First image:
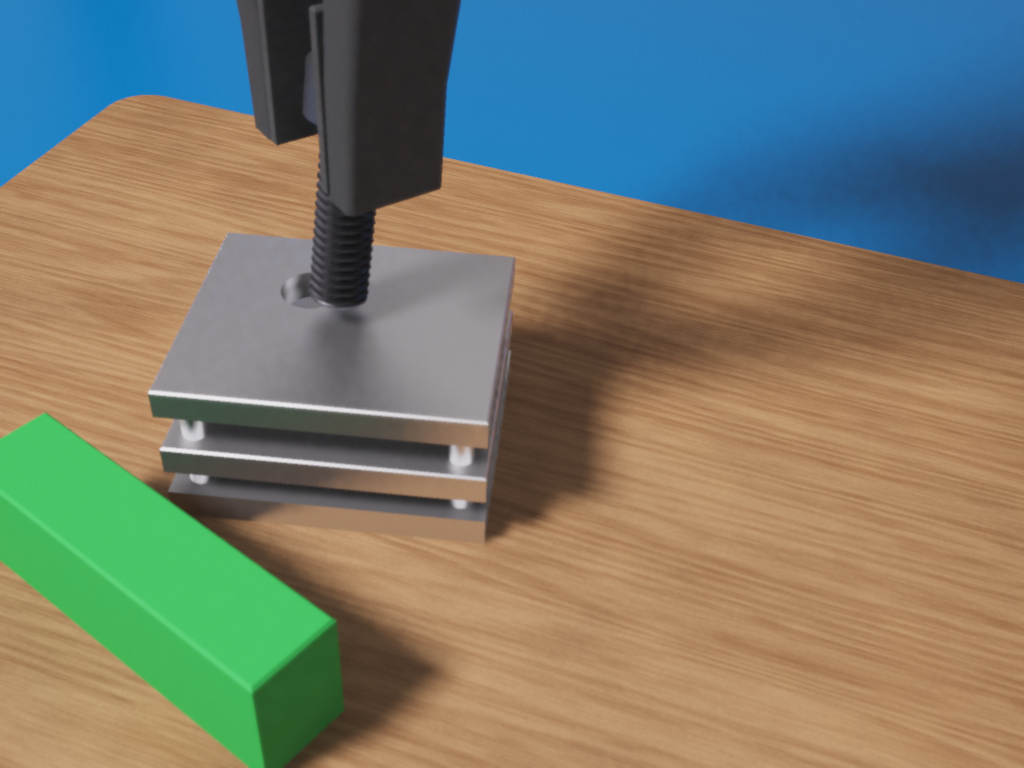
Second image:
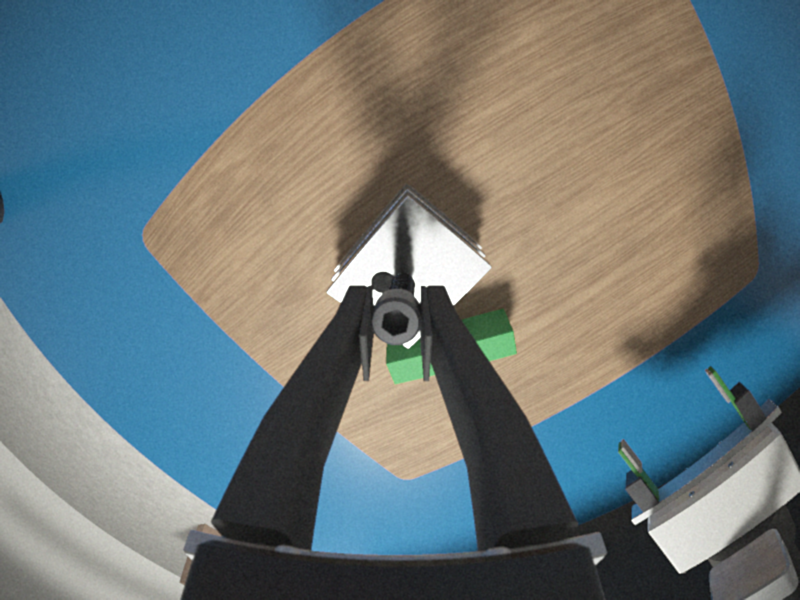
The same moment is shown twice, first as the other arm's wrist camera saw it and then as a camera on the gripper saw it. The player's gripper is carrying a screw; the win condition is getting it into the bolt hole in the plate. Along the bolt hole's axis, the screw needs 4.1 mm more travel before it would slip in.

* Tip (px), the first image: x=338, y=296
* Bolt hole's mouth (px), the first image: x=311, y=290
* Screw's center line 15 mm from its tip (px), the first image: x=344, y=228
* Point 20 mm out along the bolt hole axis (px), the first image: x=304, y=207
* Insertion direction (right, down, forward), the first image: [-0.04, 0.76, 0.65]
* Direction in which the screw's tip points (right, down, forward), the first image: [-0.15, 0.85, 0.51]
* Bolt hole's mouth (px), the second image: x=383, y=282
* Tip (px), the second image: x=403, y=284
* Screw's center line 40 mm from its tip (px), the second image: x=397, y=314
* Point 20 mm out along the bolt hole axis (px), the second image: x=381, y=302
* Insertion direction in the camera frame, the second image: [0.00, -0.49, 0.87]
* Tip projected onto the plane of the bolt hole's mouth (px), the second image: x=403, y=280
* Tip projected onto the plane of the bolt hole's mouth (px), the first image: x=339, y=313

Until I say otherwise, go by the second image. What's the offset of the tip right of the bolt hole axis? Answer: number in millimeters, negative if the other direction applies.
9.9

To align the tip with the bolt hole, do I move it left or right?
Left

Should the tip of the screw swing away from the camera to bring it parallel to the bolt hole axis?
No

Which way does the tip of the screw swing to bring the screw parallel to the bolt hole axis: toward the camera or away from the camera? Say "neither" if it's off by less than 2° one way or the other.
Toward

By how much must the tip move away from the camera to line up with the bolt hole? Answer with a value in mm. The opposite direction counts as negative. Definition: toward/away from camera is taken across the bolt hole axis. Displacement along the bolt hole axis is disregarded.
1.5

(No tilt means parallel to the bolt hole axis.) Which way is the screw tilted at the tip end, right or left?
Right

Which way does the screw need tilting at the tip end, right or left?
Left

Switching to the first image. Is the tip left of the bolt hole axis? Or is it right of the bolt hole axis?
Right

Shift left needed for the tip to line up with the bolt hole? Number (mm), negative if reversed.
5.3
